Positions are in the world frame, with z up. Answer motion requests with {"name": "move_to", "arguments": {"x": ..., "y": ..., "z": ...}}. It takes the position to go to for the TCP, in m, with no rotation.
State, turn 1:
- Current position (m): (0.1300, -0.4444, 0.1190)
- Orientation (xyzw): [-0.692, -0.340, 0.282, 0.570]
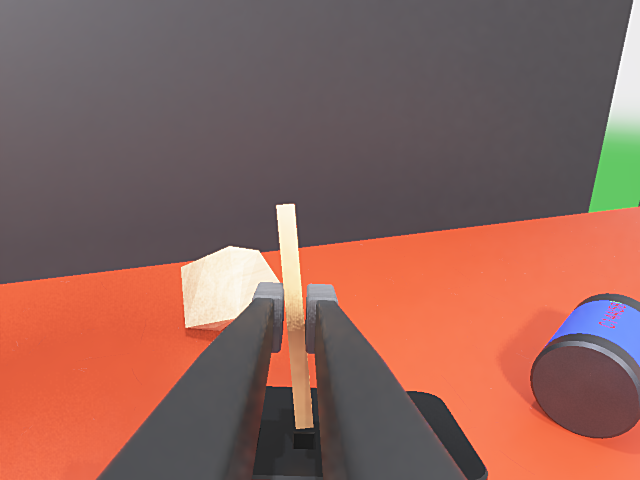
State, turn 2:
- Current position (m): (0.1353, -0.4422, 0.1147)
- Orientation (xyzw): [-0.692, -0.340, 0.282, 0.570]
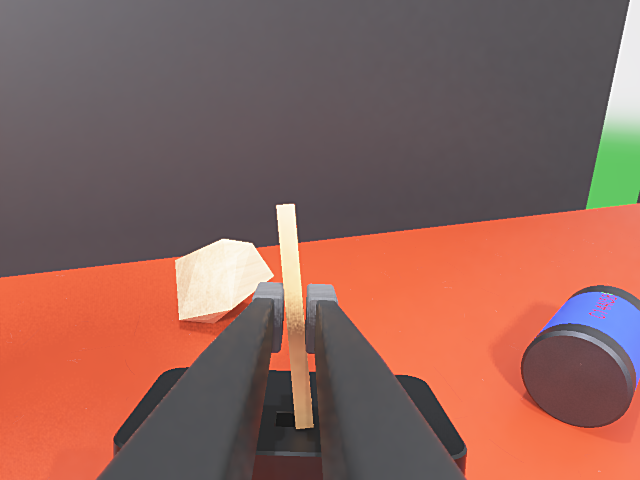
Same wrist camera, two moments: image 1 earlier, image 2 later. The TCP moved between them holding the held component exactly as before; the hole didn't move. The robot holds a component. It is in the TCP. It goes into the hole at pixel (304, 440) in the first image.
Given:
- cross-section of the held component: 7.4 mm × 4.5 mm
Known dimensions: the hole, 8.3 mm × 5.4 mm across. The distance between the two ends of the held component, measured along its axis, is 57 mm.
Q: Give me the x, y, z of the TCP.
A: (0.1353, -0.4422, 0.1147)
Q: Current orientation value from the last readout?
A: [-0.692, -0.340, 0.282, 0.570]
